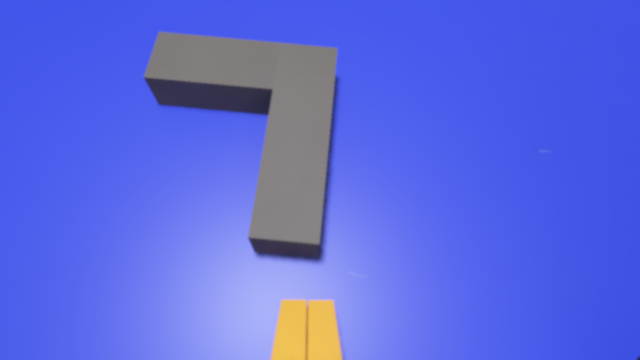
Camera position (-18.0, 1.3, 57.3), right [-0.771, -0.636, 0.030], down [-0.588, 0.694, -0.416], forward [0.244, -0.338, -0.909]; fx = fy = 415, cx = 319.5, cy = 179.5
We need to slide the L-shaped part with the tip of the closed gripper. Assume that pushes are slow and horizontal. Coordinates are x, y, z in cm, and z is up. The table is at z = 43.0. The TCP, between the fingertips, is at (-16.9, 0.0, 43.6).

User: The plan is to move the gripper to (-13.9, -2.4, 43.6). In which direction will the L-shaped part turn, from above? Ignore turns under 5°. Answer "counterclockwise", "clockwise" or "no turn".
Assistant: no turn
